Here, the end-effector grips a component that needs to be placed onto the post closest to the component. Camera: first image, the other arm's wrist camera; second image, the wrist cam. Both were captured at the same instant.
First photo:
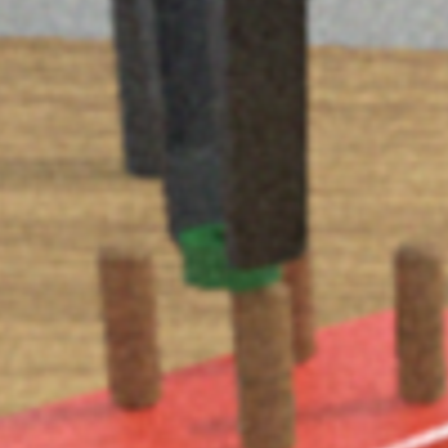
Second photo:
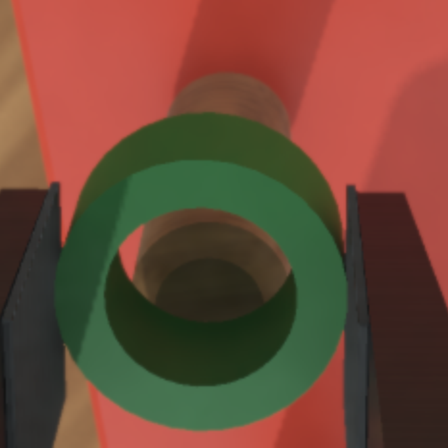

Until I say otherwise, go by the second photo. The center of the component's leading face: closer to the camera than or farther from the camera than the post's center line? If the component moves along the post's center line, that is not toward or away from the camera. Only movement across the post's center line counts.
Closer

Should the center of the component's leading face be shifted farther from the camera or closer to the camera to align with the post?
Farther
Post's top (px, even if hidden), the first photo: (258, 281)
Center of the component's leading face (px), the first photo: (232, 279)
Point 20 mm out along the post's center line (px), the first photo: (253, 187)
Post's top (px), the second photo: (209, 309)
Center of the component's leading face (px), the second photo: (207, 239)
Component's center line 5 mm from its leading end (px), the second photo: (204, 269)
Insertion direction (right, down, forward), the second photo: [0.02, -0.23, 0.97]
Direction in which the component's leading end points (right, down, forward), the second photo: [0.02, -0.23, 0.97]
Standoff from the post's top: 1.3 mm
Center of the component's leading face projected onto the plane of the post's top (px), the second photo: (208, 232)
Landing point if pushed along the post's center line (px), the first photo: (232, 285)

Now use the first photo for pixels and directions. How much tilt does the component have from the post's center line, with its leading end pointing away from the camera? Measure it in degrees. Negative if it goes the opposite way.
0

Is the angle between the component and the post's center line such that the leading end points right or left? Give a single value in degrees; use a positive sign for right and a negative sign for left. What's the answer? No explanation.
0

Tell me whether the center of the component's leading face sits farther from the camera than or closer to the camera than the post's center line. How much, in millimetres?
Closer, 3.0 mm
